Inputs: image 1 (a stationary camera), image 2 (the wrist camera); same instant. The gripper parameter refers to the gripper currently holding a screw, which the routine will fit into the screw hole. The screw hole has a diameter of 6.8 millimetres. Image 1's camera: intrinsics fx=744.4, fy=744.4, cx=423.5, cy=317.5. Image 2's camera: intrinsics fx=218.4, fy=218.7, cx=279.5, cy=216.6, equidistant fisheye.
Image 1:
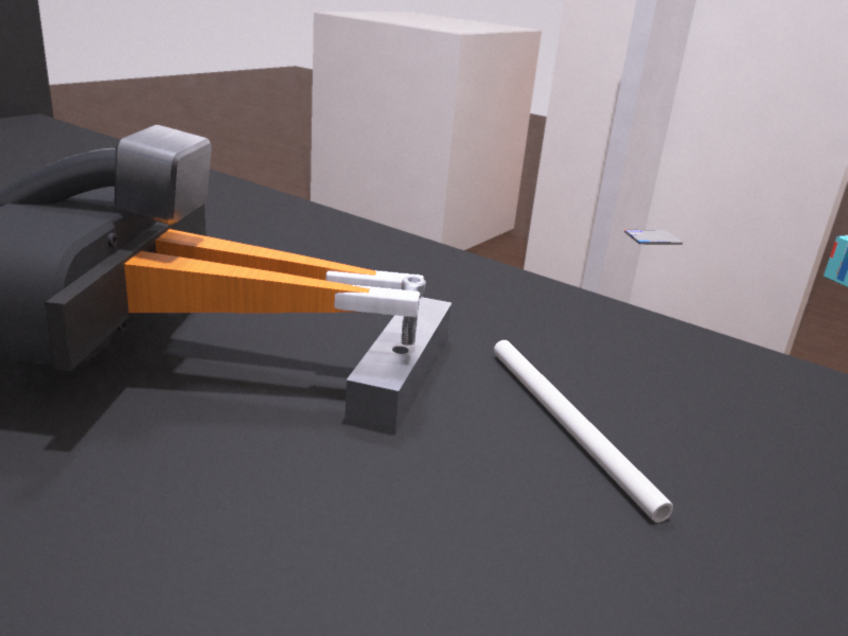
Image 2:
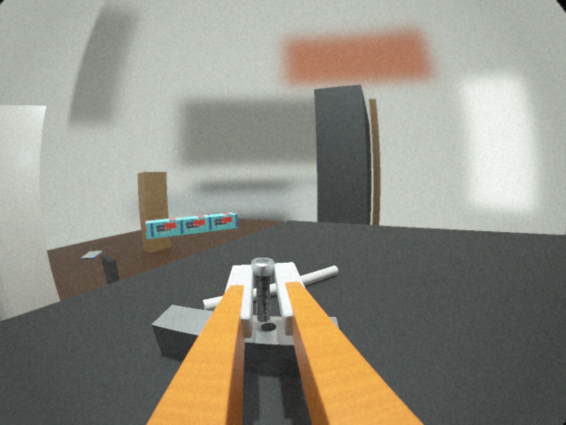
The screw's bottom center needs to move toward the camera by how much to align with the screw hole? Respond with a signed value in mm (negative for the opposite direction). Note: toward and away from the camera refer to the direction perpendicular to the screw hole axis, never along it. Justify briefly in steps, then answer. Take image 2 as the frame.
Image 2: bottom at (263, 319), screw hole at (268, 326)
Image 1: bottom at (407, 342), screw hole at (400, 349)
Let g be the gap along the axis, d the offset away from image 2's camera, and s the offset to the right in image 2
s ≈ -2.1 mm
In image 2 it looks 3.5 mm out along the axis: 0.8 g + 0.6 d + 0.01 s = 3.5
In image 1 it looks 2.7 mm across the axis (right is positive): 1.0 d - 0.08 s = 2.7
Solving: g = 2.5 mm, d = 2.5 mm
=> 2.5
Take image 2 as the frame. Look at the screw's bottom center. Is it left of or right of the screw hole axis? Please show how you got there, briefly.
Bottom at (263, 319), screw hole at (268, 326)
Gap along the axis ≈ 2.5 mm
Pushed straight in, it lands at (263, 323)
Its miss has a component of 4.7 px left
Scale that way ≈ 2.29 px/mm
Offset = 4.7 / 2.29 = 2.1 mm
=> Left
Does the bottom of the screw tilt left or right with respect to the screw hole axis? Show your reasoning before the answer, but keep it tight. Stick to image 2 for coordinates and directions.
Bottom at (263, 319)
20 mm back along its center line: (262, 278)
If it were straight, that would be at (261, 278)
The difference has a component of 1.5 px right
At about 2.48 px/mm, that's 1.5 / 2.48 = 0.6 mm
Its rear end leans asin(0.6 / 20) = 2° that way, so its bottom points left
=> Left
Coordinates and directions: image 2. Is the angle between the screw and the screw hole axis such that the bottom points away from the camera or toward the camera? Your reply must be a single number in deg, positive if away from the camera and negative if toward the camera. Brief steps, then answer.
Bottom at (263, 319)
20 mm back along its center line: (262, 278)
If it were straight, that would be at (261, 278)
The difference has a component of 0.3 px away from the camera
At about 1.0 px/mm, that's 0.3 / 1.0 = 0.3 mm
Its rear end leans asin(0.3 / 20) = 1° that way, so its bottom points toward the camera
=> -1
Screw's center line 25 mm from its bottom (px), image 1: (413, 286)
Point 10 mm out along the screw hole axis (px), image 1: (402, 327)
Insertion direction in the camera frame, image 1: [-0.08, 0.90, 0.43]
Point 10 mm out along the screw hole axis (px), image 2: (267, 308)
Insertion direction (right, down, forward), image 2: [0.01, 0.99, 0.14]
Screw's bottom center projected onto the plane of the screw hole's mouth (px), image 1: (407, 348)
